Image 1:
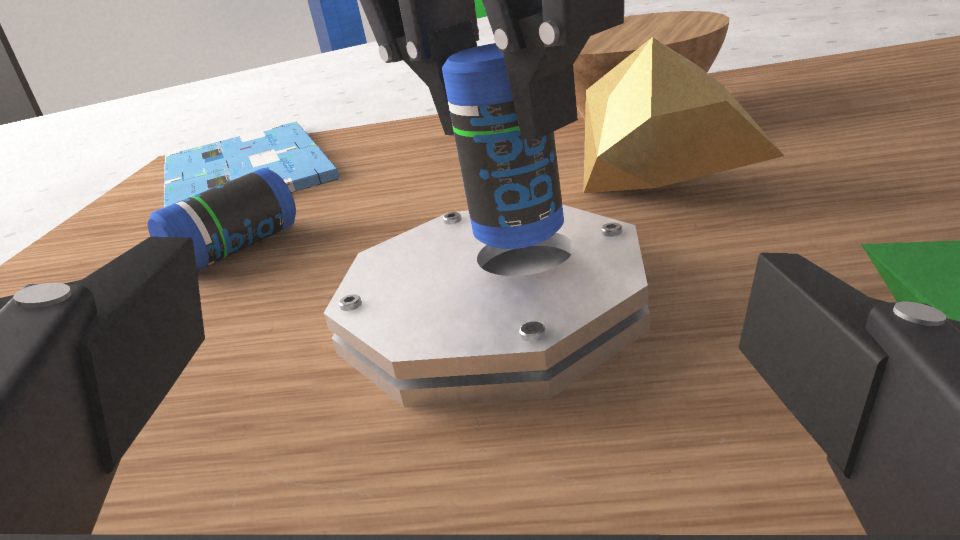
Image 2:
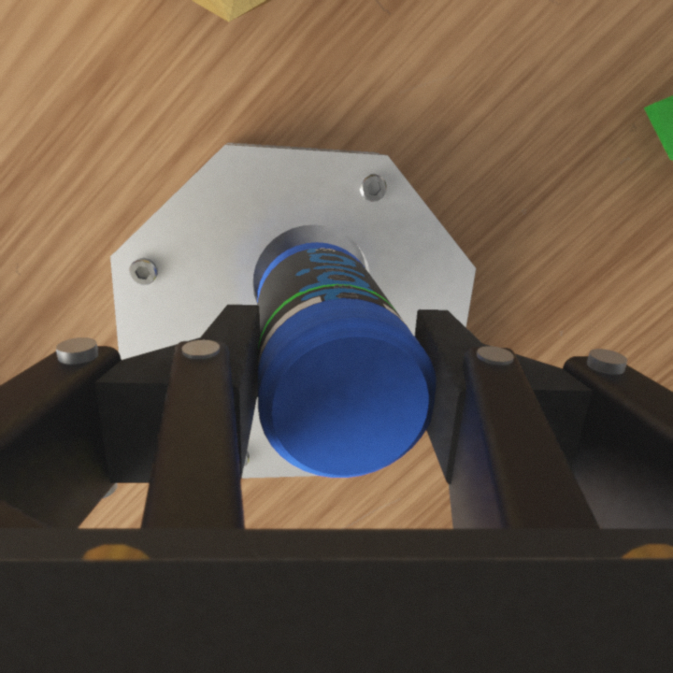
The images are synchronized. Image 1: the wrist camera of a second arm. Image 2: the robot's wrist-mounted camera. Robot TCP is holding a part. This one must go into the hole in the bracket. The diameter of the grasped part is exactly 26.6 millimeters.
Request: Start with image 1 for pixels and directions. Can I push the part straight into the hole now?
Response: Yes. It's lined up and straight, so slide it straight in.
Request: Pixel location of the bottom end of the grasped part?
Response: (519, 231)
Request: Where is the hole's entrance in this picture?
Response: (524, 252)
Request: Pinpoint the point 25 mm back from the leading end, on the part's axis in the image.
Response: (506, 148)
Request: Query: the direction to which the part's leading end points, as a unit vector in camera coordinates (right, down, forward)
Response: [0.17, 0.87, 0.46]
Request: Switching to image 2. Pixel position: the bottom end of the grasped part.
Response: (315, 296)
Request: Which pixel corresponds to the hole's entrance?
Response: (312, 283)
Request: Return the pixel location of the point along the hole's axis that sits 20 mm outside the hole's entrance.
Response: (321, 311)
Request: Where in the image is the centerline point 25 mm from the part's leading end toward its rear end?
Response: (328, 338)
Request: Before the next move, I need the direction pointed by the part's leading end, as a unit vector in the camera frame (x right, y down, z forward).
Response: [-0.14, -0.37, 0.92]
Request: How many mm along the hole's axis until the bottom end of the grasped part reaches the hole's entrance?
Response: 7.3 mm
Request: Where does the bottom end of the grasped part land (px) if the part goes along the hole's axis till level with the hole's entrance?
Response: (312, 287)
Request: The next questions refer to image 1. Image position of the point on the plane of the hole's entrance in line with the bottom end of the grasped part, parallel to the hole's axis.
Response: (522, 253)
